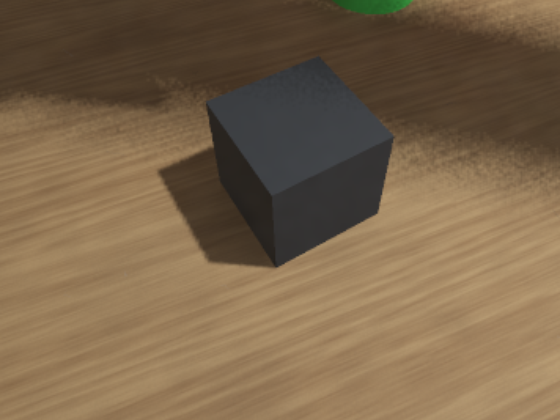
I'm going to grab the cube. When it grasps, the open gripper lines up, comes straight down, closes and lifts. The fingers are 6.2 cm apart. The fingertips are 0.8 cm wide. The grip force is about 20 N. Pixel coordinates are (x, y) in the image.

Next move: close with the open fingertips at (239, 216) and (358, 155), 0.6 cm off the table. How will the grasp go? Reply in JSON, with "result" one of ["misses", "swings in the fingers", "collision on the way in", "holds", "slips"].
{"result": "holds"}
